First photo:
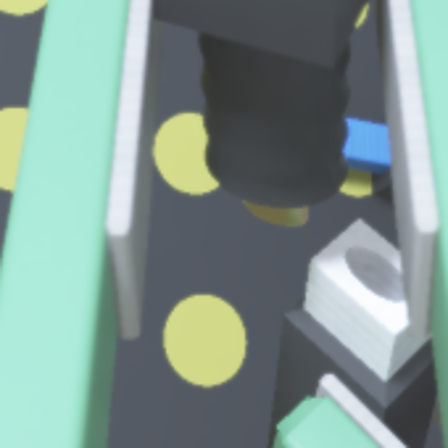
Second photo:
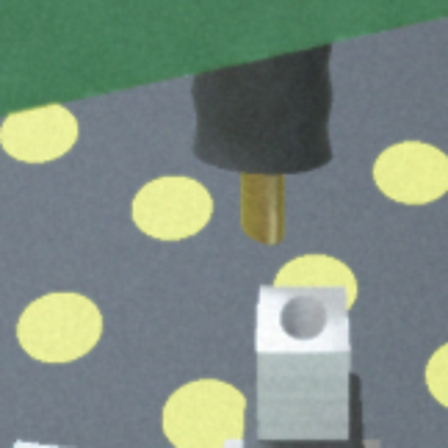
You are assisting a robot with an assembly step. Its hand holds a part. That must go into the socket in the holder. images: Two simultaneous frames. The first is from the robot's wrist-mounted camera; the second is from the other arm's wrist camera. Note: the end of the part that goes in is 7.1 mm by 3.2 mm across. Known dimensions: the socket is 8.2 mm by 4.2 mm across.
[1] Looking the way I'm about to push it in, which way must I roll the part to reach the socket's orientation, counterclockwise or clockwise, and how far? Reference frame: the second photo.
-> Clockwise, 22°.
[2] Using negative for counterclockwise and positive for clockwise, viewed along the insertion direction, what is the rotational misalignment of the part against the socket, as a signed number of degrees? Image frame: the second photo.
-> -22°
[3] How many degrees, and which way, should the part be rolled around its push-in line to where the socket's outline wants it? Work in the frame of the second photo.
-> 22° clockwise.
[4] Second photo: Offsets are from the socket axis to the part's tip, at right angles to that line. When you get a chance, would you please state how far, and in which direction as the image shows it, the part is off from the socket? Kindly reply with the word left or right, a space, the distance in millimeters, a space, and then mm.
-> left 3.6 mm
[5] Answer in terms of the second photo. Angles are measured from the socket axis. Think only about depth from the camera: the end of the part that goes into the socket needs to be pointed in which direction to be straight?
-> Away from the camera
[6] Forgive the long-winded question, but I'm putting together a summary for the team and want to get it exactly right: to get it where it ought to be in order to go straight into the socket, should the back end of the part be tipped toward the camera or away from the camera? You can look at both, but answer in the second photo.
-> Toward
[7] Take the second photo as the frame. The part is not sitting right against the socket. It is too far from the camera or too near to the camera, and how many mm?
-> Too far from the camera, by 11.2 mm.
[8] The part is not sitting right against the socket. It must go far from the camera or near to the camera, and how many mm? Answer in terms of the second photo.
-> Near to the camera, by 11.2 mm.
